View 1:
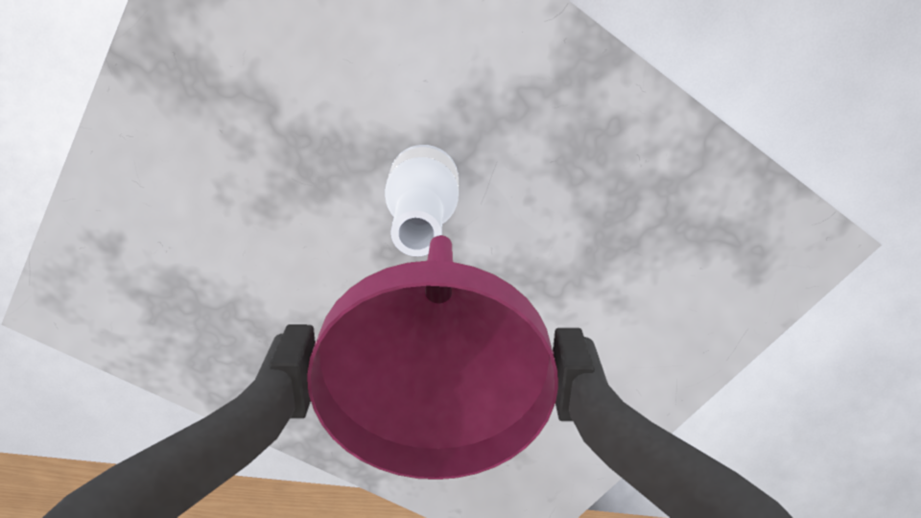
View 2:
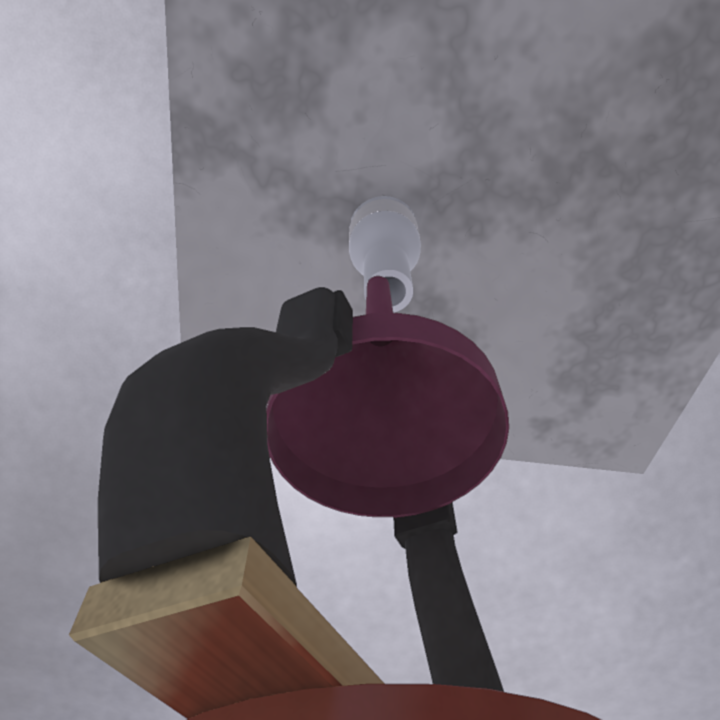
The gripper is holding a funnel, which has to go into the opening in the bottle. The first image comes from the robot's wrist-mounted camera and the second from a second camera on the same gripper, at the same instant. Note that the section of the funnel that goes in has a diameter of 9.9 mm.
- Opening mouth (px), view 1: (416, 233)
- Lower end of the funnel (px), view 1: (440, 245)
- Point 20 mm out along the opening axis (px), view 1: (412, 259)
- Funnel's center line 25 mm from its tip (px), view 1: (439, 280)
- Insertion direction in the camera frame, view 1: [0.00, -0.46, 0.89]
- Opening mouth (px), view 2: (388, 292)
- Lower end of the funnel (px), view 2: (378, 285)
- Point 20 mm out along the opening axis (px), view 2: (390, 320)
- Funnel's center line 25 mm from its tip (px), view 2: (380, 323)
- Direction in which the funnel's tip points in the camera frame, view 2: [0.00, -0.58, 0.81]
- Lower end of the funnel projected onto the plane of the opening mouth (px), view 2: (377, 272)
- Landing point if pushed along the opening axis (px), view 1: (441, 233)

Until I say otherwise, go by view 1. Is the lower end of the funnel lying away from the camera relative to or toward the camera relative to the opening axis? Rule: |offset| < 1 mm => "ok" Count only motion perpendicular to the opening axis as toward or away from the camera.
Toward
